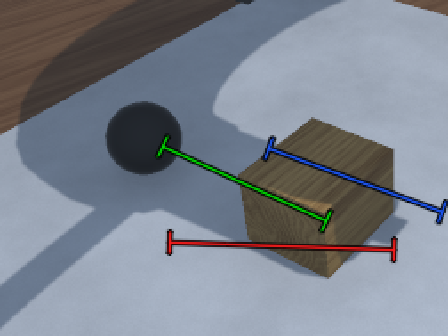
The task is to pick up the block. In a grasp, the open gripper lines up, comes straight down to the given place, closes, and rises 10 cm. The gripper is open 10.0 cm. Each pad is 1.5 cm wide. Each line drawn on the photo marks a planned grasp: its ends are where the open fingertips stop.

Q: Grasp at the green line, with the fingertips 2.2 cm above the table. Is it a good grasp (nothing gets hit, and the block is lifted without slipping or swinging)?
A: No.
